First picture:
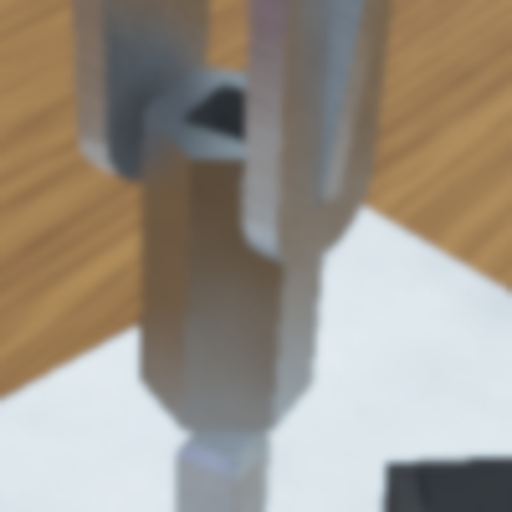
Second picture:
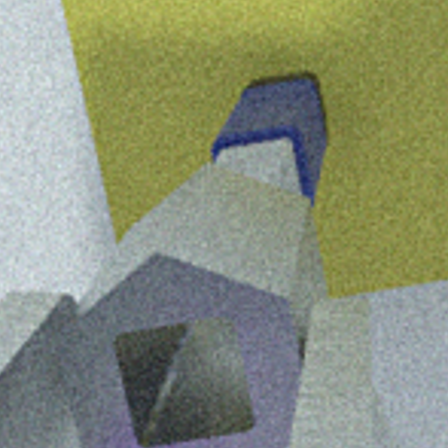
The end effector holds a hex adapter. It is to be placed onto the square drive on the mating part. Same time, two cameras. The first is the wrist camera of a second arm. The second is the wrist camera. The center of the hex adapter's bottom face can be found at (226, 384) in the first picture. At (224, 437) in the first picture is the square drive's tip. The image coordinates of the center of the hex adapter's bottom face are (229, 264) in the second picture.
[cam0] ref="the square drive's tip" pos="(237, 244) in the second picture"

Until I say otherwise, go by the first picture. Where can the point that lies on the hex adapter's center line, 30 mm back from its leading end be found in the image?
(236, 185)
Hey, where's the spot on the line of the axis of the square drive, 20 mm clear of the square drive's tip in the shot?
(230, 314)
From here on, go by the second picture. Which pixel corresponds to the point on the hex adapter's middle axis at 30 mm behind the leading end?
(198, 347)
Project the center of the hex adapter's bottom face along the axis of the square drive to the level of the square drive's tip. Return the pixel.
(237, 244)
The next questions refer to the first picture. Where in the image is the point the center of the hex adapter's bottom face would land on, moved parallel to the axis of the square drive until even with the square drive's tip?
(223, 437)
